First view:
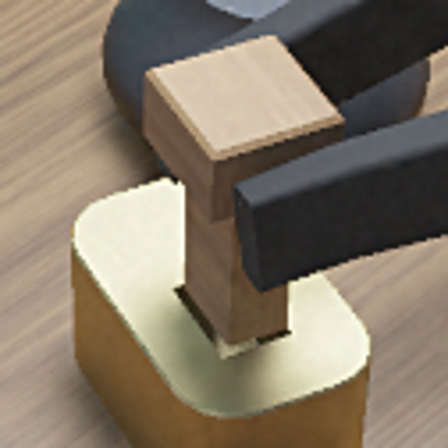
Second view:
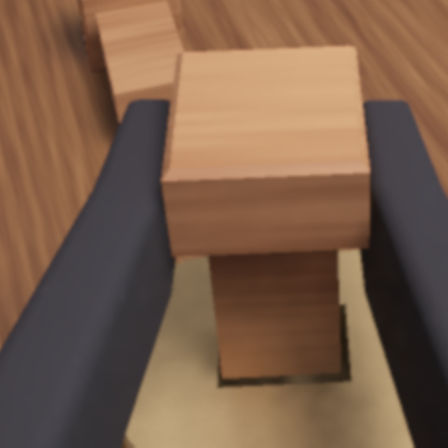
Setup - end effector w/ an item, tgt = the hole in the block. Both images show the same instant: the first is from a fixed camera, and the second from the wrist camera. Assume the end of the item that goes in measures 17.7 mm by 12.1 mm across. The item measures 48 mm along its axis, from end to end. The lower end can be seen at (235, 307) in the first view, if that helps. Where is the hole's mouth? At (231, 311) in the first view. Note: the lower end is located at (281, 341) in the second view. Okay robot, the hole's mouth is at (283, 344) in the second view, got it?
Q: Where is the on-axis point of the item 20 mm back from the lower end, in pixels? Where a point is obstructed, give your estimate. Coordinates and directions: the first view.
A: (238, 221)

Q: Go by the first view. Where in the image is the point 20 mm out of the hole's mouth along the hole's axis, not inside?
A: (235, 226)

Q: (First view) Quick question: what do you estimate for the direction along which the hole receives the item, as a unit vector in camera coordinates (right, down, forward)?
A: [-0.09, 0.57, 0.82]

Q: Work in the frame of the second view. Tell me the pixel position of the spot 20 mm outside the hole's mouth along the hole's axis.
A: (278, 255)

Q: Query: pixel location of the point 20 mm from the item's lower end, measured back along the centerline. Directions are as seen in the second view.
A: (275, 252)

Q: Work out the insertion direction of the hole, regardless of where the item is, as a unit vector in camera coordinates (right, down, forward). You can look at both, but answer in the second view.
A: [0.02, 0.83, 0.56]

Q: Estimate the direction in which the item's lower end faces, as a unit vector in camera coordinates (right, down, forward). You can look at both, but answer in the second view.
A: [0.02, 0.82, 0.57]

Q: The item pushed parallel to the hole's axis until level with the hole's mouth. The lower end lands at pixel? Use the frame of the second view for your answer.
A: (281, 346)

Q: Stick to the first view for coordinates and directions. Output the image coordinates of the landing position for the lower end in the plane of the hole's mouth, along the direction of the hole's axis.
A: (234, 311)

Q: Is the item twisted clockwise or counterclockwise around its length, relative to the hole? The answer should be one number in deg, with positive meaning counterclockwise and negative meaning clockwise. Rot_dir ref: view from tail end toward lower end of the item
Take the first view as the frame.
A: 0

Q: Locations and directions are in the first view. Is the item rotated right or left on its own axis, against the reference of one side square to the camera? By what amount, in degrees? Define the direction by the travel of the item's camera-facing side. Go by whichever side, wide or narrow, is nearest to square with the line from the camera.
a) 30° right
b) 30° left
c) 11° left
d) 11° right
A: a
